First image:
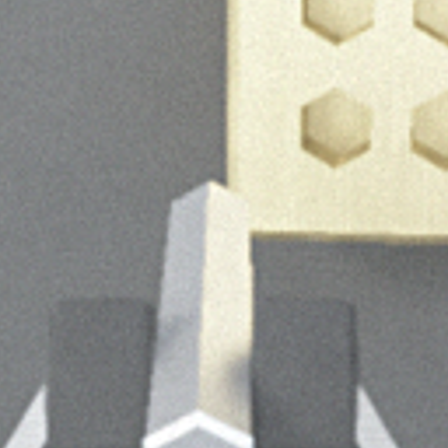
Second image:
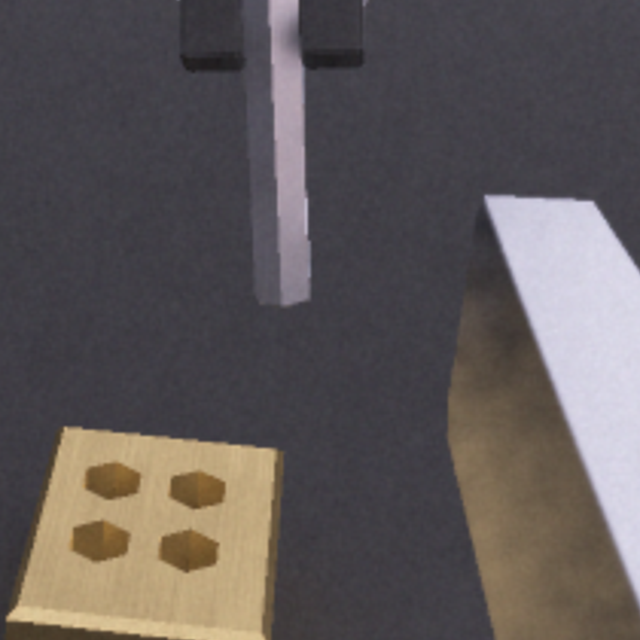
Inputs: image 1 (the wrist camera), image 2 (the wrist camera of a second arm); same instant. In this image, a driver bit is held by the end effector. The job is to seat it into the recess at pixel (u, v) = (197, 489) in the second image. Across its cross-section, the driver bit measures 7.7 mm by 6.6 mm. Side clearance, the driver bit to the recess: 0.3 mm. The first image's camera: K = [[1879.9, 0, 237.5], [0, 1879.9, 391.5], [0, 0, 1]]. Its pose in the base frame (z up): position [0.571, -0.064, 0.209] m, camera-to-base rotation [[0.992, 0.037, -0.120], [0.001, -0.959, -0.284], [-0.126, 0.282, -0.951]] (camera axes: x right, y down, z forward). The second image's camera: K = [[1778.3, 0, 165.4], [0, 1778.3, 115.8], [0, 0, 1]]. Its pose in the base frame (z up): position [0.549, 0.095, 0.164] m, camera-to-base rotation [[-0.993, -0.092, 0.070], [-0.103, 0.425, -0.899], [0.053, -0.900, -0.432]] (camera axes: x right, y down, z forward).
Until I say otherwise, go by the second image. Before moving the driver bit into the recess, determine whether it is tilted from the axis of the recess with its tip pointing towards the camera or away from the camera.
towards
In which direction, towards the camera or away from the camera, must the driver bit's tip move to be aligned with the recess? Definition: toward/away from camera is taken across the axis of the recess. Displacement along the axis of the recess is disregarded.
towards
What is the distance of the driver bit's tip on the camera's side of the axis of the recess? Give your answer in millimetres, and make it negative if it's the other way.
-4
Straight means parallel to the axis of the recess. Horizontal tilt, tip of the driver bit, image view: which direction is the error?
Right
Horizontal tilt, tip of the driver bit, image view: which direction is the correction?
Left
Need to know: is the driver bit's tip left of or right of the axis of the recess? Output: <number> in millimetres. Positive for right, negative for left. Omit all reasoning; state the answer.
9
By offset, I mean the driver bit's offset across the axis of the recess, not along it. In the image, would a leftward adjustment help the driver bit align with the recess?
Yes
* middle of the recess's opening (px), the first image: (335, 128)
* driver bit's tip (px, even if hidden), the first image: (210, 222)
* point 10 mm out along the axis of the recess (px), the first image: (327, 144)
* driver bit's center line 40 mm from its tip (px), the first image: (201, 410)
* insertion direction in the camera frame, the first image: [0.13, -0.28, 0.95]
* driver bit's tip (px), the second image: (283, 296)
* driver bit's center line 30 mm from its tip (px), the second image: (273, 65)
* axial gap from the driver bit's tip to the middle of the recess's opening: 28 mm
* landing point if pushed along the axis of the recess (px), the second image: (266, 477)
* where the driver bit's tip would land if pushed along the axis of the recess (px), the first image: (248, 168)
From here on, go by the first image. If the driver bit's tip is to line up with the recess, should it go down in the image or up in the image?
up
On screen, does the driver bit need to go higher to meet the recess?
Yes
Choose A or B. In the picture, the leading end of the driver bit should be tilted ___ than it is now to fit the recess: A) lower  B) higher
A
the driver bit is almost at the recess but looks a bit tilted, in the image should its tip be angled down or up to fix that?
its tip should be angled down.
